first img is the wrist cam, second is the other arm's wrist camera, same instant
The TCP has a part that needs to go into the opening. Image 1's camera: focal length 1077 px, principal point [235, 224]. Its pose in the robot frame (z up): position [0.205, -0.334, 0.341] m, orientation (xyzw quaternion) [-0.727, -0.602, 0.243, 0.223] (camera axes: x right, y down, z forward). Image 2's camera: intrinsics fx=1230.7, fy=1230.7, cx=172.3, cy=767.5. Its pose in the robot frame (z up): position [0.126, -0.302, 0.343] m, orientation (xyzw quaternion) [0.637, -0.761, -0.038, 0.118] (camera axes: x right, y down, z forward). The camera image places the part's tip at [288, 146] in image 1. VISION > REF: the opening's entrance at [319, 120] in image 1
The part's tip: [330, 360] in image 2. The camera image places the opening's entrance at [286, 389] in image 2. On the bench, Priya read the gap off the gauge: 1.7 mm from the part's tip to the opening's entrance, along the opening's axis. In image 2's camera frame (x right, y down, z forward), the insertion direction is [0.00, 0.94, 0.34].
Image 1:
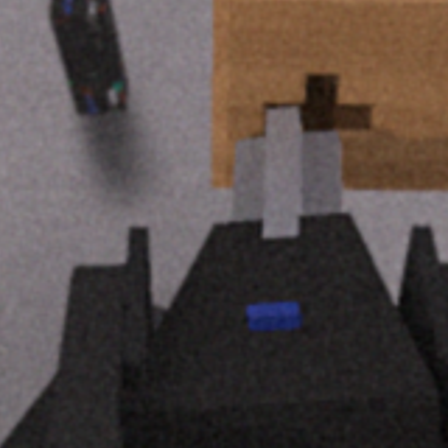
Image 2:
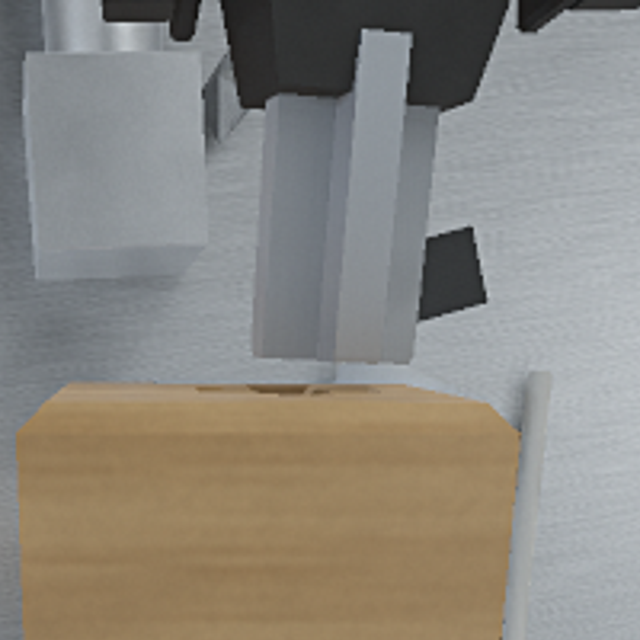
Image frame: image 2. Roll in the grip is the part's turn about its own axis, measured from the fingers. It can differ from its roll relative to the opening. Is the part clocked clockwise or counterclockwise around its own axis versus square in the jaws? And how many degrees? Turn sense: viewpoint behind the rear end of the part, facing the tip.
counterclockwise, 10 degrees

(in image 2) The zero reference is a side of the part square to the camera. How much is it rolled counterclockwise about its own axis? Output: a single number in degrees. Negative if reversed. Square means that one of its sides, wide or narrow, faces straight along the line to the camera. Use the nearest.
18

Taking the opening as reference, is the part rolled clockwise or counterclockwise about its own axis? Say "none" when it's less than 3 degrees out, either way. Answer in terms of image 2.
counterclockwise

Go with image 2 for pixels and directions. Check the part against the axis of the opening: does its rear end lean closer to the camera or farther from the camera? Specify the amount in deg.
0 degrees

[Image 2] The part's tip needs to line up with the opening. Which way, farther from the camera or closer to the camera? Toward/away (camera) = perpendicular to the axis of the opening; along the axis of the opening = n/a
closer

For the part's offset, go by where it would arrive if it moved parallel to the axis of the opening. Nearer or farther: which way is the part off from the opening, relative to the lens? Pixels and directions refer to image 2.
Farther

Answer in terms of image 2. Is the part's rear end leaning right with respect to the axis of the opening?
yes

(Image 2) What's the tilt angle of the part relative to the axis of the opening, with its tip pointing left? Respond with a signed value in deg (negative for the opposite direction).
2
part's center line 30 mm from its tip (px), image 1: [286, 385]
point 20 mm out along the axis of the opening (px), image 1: [332, 264]
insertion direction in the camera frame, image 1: [0.00, -0.70, 0.72]
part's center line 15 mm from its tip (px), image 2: [352, 105]
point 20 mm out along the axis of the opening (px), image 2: [298, 37]
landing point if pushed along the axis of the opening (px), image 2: [329, 388]
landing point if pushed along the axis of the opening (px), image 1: [288, 135]
